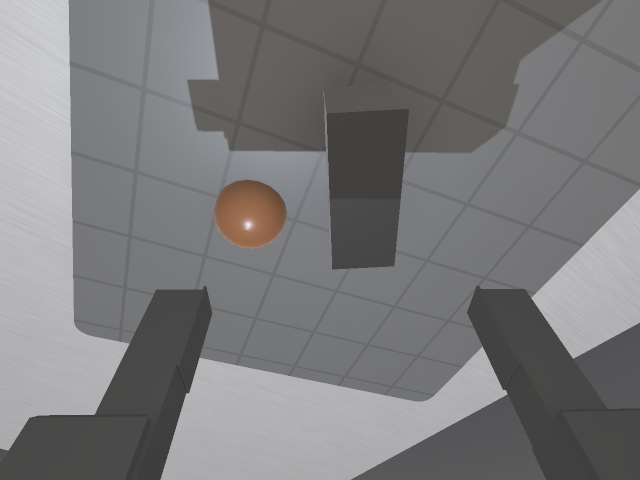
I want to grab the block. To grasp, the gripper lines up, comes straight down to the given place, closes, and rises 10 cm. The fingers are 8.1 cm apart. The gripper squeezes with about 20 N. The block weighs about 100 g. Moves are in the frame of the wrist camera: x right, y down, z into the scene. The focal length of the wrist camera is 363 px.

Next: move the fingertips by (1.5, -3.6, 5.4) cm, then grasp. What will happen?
The fingers miss it, and close on air.

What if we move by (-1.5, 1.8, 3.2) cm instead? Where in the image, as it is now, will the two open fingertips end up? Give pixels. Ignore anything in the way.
(196, 333) and (401, 332)
